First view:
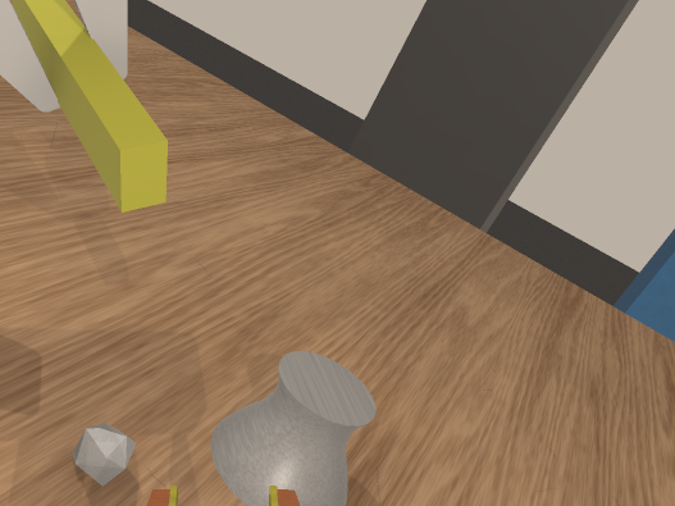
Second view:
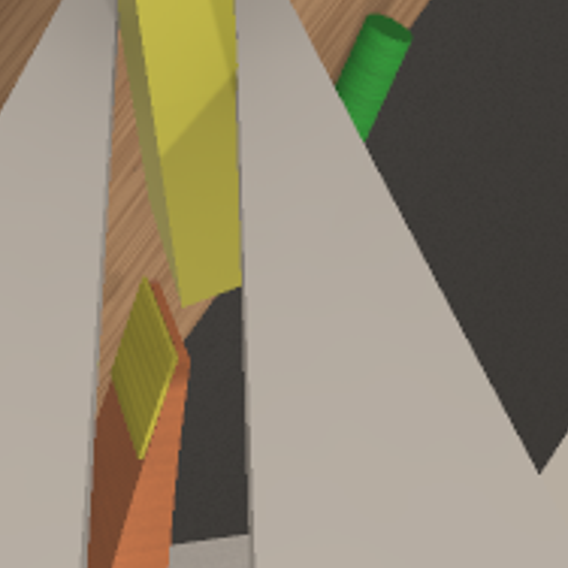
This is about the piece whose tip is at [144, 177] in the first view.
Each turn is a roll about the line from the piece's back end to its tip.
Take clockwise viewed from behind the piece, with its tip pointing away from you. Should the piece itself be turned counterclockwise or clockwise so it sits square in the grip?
Clockwise
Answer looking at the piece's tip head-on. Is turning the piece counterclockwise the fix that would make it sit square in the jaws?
Yes
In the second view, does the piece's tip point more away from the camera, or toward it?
Away
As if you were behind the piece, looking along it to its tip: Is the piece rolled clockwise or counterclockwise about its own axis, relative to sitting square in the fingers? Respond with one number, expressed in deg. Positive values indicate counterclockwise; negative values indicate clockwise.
18
